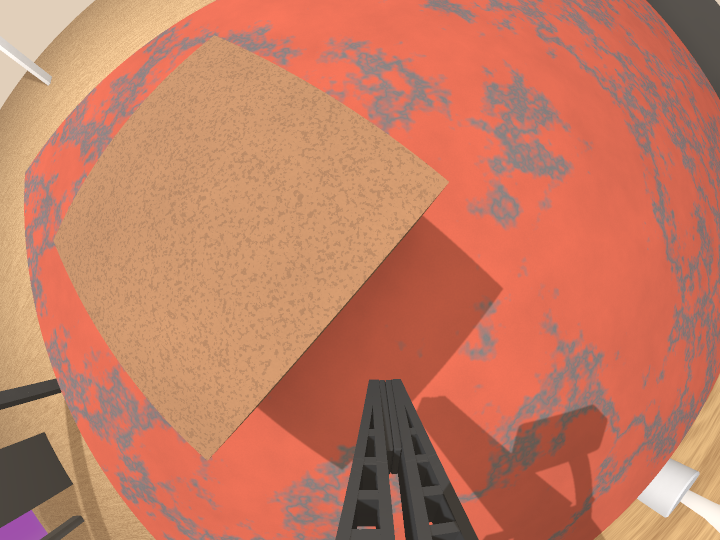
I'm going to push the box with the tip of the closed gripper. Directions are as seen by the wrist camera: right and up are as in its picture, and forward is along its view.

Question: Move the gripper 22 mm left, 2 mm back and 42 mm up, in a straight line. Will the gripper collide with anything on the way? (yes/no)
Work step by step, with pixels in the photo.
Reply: Path of the gripper's tip: (384, 392) to (327, 287)
Height above the table: 35 mm to 40 mm
After 28 mm, a finger hits the box at (334, 316).
Answer: yes
